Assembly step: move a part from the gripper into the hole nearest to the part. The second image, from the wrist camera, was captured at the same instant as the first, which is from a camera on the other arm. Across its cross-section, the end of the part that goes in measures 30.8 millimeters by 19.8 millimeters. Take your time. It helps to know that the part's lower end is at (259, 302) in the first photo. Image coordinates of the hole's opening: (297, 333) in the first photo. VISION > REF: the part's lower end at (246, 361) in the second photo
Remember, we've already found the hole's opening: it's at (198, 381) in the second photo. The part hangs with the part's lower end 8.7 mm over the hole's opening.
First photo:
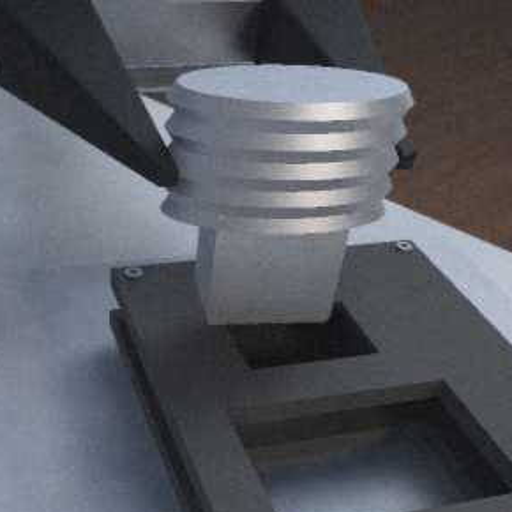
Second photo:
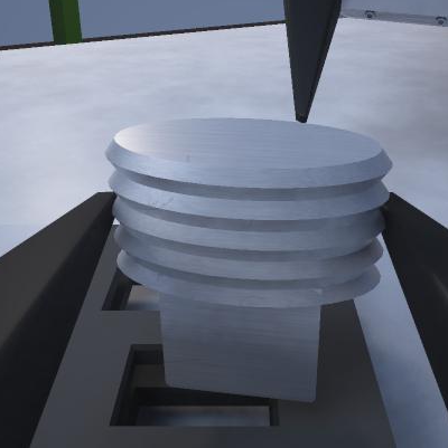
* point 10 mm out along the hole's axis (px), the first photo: (304, 300)
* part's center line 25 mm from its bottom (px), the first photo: (274, 209)
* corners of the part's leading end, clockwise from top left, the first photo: (197, 285), (305, 282), (324, 321), (209, 324)
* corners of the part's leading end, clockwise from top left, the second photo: (191, 326), (314, 337), (311, 402), (170, 386)
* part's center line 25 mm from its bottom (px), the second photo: (245, 266)
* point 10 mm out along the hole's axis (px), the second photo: (197, 347)
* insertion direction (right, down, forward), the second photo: [0.00, 0.93, 0.36]
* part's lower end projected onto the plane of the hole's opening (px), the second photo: (246, 391)
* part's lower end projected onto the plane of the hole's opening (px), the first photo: (254, 331)

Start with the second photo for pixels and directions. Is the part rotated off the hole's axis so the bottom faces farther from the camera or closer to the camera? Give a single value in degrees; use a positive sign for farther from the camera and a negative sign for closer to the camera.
1

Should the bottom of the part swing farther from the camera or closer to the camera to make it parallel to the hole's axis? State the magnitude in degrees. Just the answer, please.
1° closer

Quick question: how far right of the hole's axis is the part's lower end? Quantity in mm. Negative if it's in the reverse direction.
10.8

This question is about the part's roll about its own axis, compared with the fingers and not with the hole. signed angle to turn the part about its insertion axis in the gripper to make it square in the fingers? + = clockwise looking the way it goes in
-8°

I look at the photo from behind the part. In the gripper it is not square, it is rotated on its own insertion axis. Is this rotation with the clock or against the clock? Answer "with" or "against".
with

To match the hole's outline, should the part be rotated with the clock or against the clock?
against

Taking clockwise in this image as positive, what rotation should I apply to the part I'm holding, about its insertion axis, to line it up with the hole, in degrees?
-8°

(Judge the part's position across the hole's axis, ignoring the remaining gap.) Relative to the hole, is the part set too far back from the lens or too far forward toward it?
Too far forward toward the lens, 3.5 mm.

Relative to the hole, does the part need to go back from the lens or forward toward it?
Back from the lens, 3.5 mm.

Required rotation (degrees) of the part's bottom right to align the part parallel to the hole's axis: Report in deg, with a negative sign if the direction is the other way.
0
